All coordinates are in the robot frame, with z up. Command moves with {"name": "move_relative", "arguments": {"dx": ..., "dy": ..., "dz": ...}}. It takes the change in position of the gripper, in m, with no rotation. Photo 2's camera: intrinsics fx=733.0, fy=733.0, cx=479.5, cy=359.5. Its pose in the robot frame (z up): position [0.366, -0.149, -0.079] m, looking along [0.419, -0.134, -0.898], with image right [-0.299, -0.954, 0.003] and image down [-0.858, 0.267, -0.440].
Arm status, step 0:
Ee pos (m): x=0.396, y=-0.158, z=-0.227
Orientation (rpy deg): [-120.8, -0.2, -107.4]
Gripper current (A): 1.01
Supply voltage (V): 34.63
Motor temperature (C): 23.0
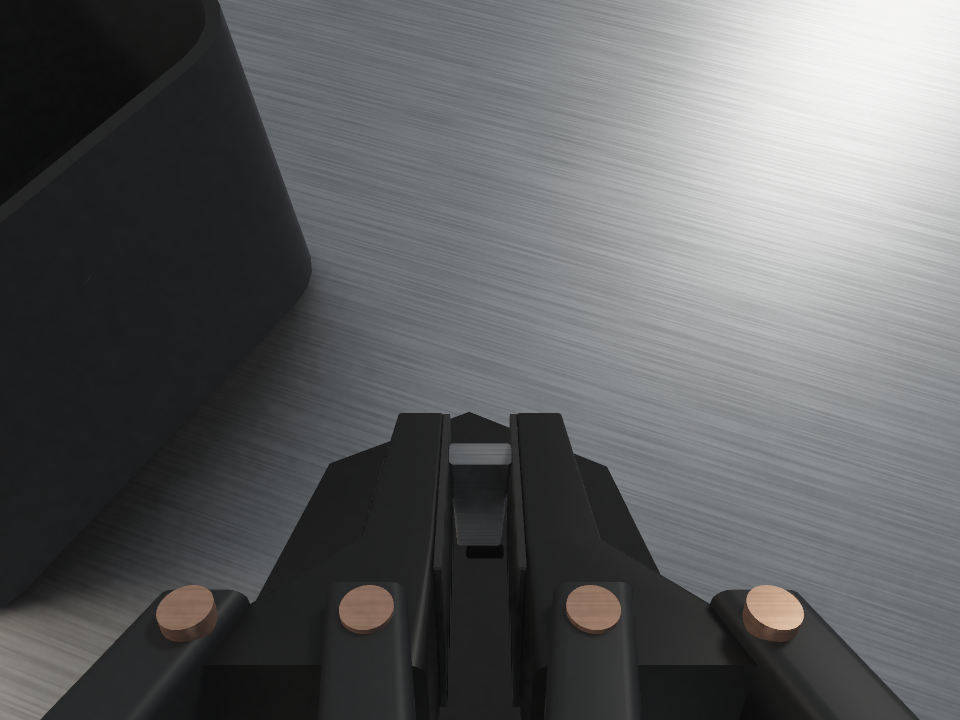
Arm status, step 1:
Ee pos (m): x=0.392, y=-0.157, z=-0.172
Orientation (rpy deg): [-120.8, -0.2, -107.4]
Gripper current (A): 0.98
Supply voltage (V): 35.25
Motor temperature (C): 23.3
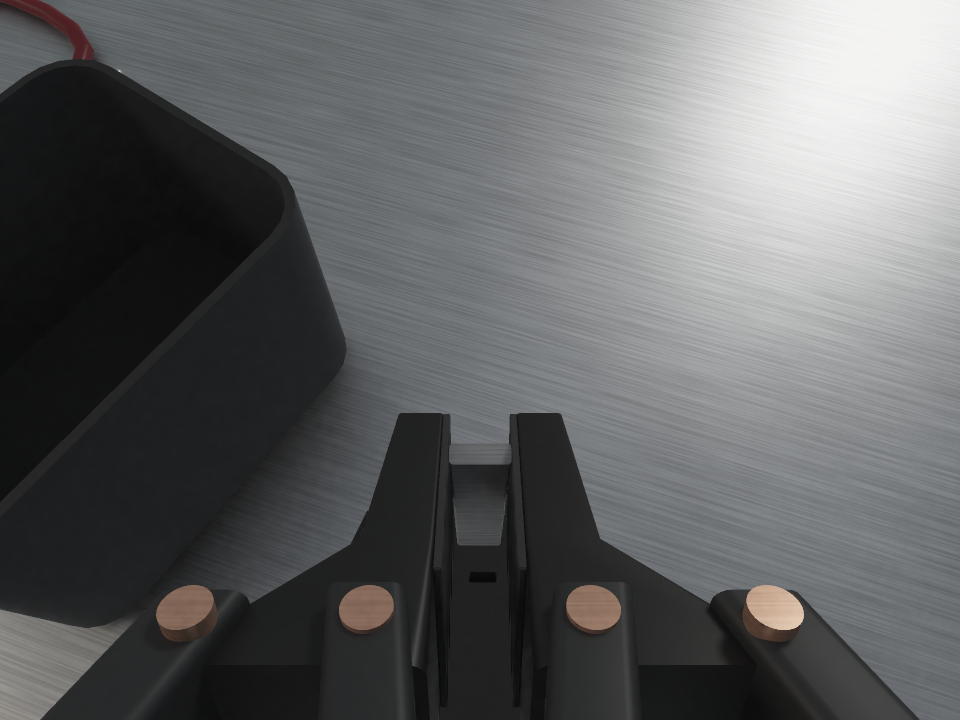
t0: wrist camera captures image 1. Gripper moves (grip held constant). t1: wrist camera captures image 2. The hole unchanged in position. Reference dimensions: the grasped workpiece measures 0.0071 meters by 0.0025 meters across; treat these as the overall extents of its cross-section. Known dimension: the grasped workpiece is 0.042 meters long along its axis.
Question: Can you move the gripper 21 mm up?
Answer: {"name": "move_relative", "arguments": {"dx": 0.000, "dy": 0.000, "dz": 0.021}}
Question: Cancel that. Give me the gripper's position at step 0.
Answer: x=0.396, y=-0.158, z=-0.227
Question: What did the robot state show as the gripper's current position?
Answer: x=0.392, y=-0.157, z=-0.172
